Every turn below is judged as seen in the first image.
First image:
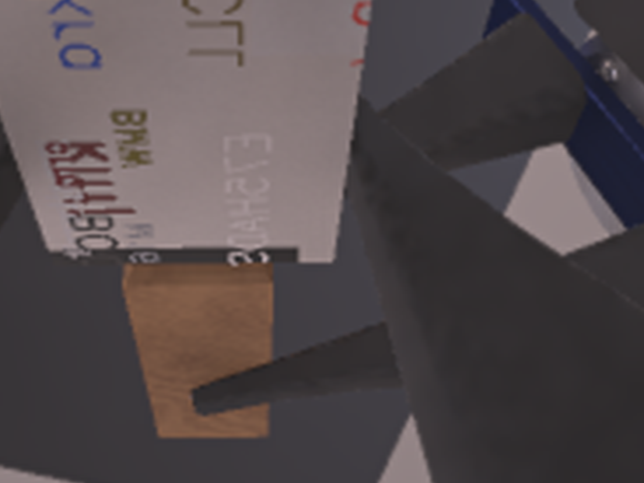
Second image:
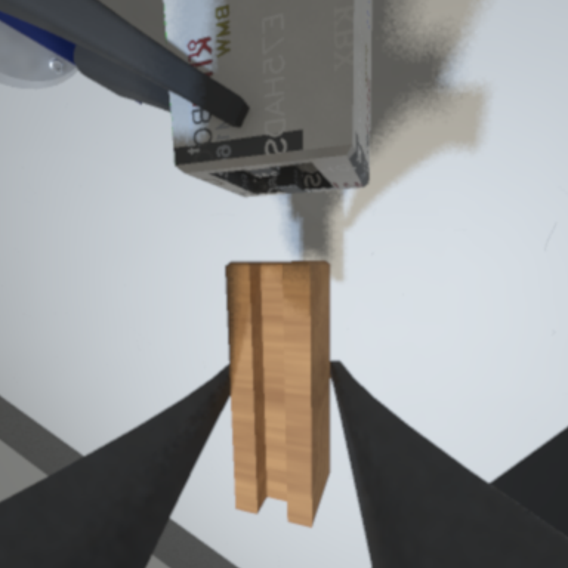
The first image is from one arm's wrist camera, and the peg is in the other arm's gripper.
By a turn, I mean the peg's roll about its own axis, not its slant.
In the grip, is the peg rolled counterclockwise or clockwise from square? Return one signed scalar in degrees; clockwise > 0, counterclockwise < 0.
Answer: 17
